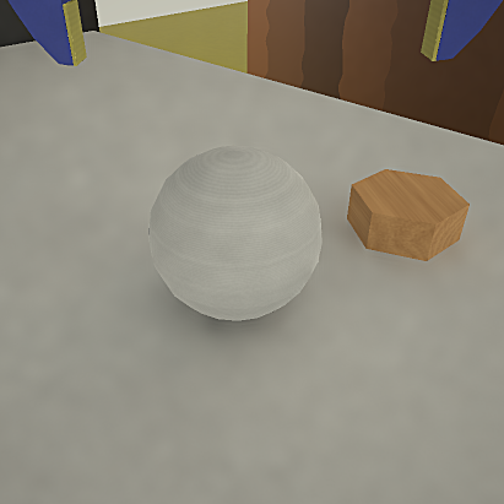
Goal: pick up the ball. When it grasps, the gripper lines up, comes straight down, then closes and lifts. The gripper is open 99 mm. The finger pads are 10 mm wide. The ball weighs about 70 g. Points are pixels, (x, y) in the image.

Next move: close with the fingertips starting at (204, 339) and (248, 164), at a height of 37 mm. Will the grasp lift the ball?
Yes
